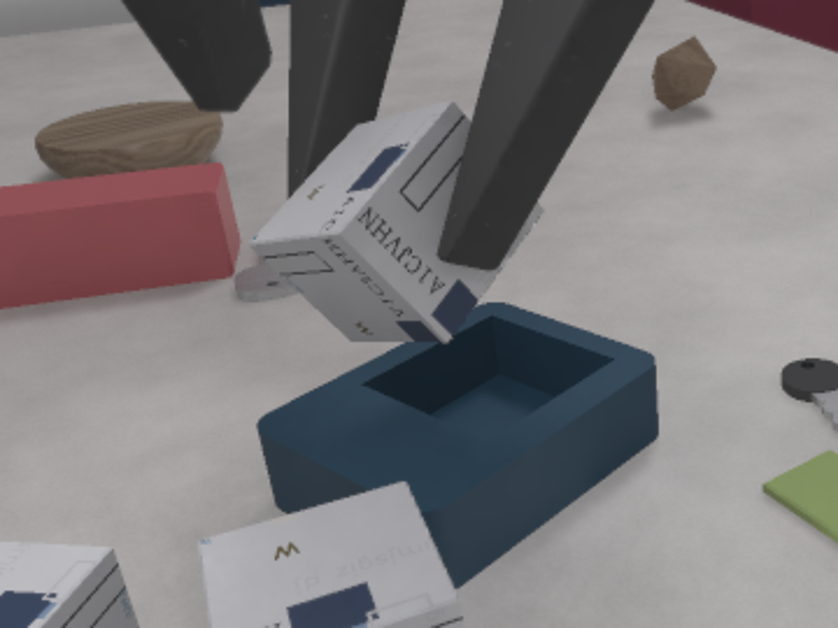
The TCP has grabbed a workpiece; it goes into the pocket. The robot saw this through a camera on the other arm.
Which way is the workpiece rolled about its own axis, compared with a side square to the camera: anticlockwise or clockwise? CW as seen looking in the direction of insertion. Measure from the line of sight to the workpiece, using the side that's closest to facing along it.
anticlockwise
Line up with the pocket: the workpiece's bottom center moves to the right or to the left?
right
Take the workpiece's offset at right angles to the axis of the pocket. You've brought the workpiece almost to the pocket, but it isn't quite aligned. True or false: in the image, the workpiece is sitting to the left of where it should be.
True
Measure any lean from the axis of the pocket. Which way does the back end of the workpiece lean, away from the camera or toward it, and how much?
Toward the camera, 4 degrees.
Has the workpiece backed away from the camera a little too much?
No
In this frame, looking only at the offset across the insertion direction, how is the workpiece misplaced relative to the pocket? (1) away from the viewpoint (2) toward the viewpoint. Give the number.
2
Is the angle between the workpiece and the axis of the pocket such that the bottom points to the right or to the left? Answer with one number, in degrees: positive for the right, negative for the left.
32
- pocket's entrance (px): (489, 371)
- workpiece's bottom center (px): (447, 278)
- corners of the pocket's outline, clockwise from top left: (360, 384), (491, 315), (615, 359), (487, 441)
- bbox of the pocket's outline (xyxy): [360, 315, 615, 441]
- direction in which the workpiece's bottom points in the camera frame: [0.52, 0.67, 0.52]
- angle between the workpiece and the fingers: 58 degrees
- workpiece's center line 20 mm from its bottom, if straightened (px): (436, 194)
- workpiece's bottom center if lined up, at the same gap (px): (474, 249)
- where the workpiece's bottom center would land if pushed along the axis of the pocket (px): (465, 405)
